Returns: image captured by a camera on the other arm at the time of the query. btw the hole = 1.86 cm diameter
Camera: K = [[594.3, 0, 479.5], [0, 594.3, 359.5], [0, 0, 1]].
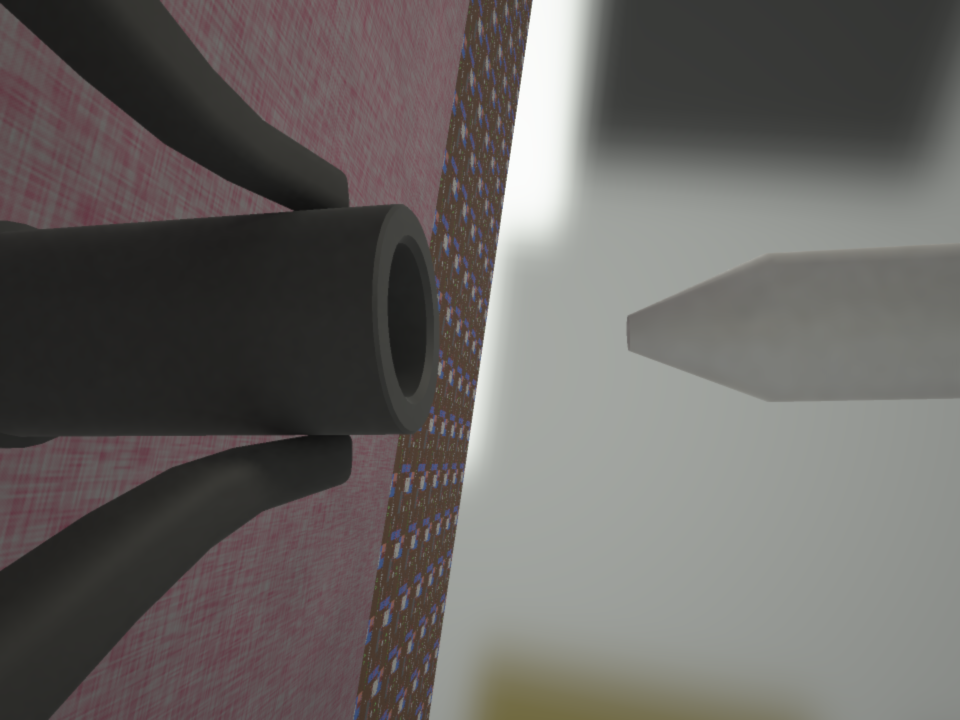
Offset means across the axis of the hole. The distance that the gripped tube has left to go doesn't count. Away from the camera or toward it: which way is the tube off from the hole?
toward

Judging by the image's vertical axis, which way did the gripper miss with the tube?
Down

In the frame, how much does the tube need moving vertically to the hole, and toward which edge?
2 mm, toward the top edge
